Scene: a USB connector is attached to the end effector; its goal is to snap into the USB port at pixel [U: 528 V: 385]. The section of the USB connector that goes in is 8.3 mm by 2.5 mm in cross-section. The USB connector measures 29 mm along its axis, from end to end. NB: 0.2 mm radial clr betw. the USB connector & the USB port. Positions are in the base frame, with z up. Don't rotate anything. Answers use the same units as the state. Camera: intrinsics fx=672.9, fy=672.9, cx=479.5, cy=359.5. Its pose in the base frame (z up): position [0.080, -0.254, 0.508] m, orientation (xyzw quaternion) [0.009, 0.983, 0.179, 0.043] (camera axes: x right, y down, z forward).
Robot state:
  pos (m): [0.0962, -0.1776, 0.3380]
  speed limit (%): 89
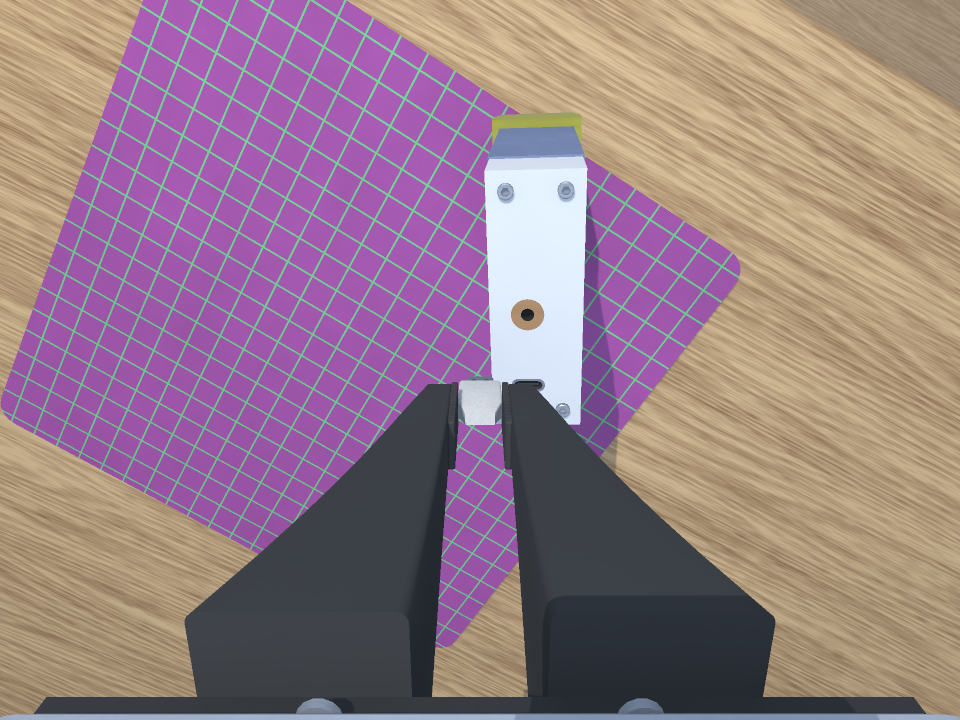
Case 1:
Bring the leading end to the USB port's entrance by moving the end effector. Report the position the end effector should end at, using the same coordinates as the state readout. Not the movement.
[0.0816, -0.1750, 0.3358]

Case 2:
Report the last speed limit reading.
89%
